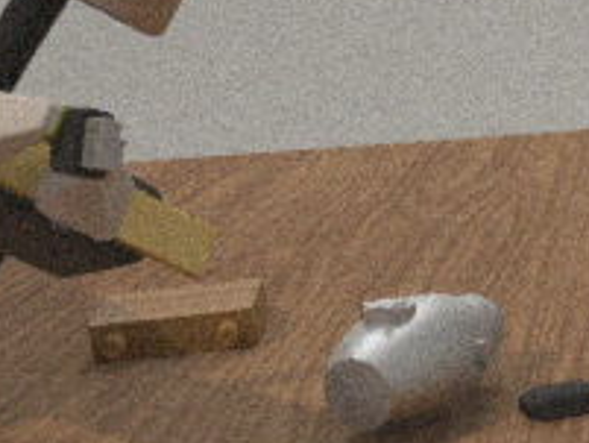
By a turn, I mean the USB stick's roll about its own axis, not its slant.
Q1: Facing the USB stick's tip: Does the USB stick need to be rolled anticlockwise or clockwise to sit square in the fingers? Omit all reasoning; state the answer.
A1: Clockwise

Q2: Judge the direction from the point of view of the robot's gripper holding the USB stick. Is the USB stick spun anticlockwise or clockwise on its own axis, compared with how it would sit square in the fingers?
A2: Clockwise

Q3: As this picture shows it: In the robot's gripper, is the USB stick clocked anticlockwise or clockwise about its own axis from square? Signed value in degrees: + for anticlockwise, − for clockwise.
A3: 16.5
